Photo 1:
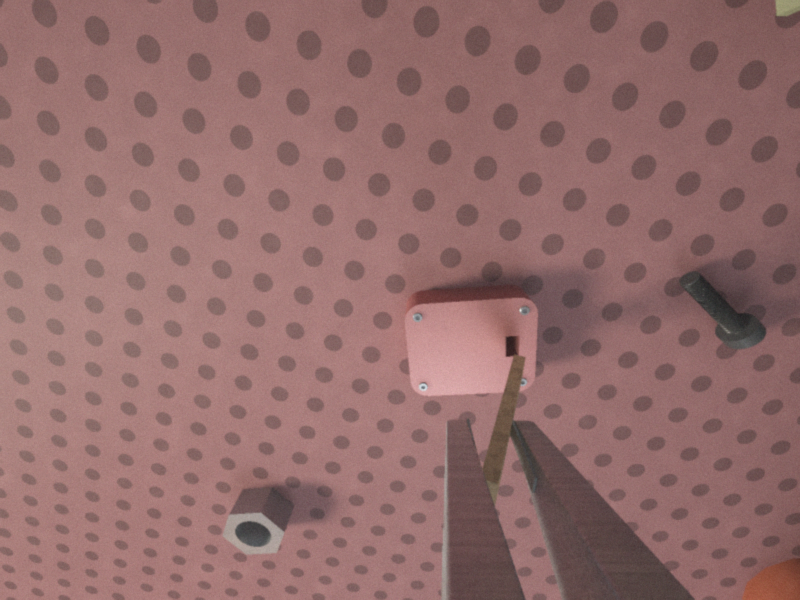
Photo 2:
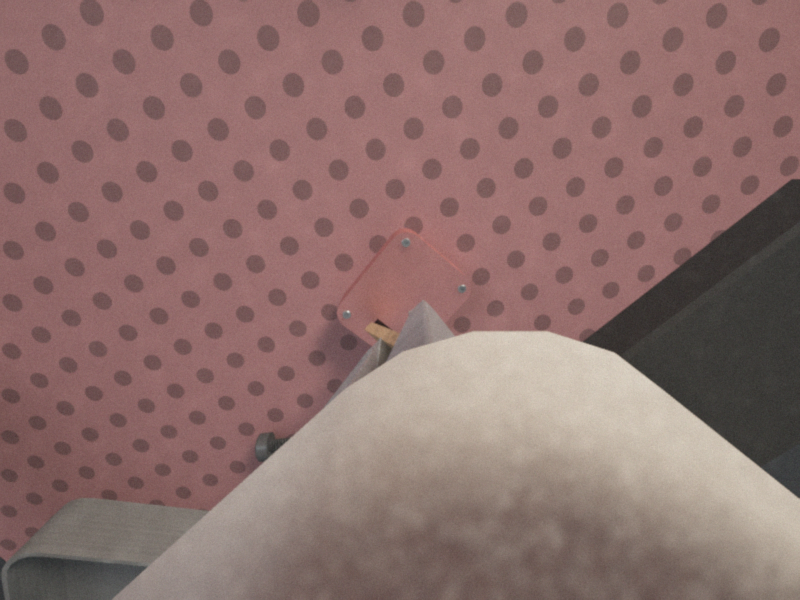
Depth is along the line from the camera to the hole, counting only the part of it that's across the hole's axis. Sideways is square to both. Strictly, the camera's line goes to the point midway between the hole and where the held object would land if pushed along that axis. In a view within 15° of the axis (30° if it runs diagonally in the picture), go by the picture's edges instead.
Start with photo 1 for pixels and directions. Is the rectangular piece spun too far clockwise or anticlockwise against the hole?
clockwise
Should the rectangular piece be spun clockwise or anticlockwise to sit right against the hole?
anticlockwise
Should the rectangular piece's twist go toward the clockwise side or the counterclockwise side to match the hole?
counterclockwise
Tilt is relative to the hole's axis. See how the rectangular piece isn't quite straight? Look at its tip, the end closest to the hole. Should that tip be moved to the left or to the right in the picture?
Left
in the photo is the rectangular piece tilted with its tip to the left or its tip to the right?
right
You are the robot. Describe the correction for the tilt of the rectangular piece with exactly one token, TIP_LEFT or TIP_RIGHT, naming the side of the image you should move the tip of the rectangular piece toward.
TIP_LEFT
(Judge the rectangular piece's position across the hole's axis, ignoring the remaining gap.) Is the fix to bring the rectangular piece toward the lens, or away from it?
Toward the lens, 3.6 mm.
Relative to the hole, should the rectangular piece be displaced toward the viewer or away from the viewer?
Toward the viewer
